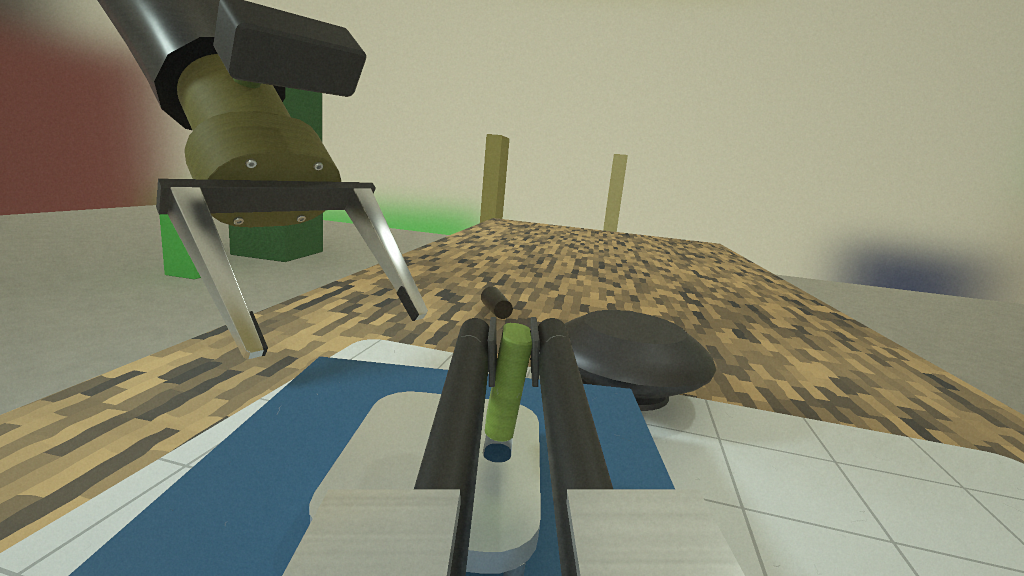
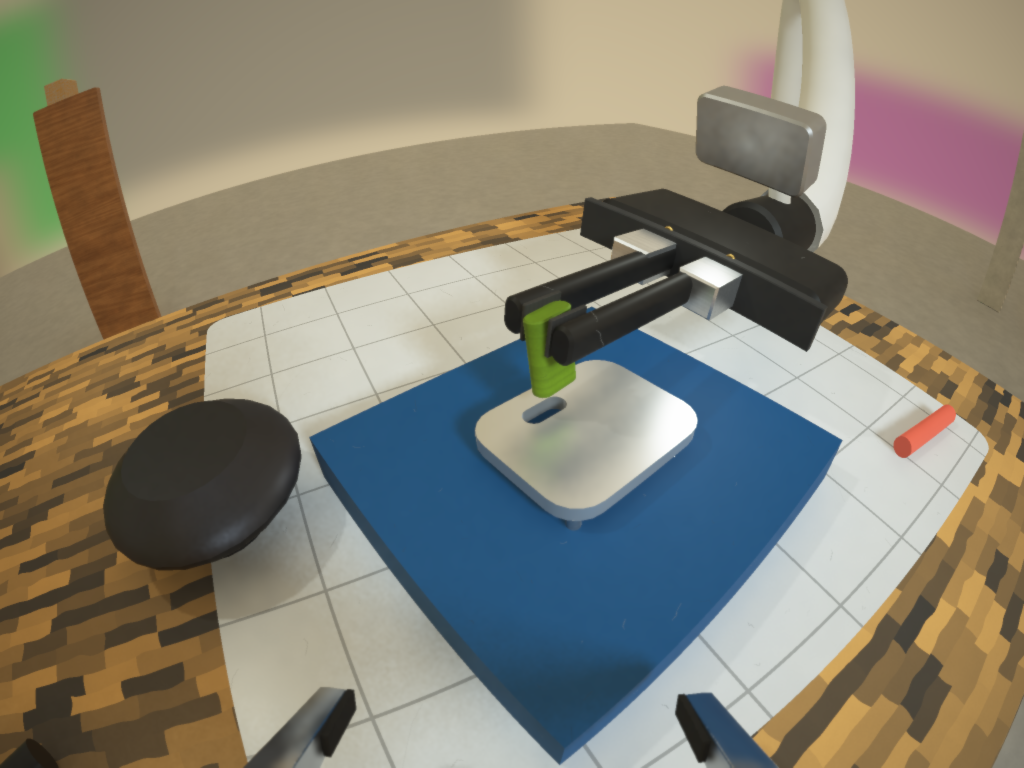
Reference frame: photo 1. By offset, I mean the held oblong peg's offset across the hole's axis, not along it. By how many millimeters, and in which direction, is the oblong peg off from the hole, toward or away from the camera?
5 mm toward the camera

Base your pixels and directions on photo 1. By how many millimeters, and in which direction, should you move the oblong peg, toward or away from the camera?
5 mm away from the camera

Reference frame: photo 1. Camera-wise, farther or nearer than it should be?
Nearer

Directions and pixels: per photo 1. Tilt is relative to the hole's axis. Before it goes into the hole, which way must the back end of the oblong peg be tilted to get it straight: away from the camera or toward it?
The back end must be tilted 3° toward the camera.

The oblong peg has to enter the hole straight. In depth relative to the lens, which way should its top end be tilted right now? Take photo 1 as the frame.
Toward the lens

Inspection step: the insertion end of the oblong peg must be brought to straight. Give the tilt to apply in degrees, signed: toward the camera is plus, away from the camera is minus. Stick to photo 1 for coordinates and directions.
-3°

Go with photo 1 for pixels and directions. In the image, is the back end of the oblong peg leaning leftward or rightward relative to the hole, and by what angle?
Rightward, 6°

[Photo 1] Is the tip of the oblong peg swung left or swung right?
It's swung left.

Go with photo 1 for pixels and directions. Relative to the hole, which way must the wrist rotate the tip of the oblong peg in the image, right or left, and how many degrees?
Right, 6 degrees

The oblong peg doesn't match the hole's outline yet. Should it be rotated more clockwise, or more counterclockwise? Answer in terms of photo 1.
It should be rotated more clockwise.

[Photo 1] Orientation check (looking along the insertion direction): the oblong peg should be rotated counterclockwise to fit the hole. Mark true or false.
False

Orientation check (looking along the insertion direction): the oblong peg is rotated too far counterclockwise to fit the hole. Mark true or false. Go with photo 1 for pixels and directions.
True
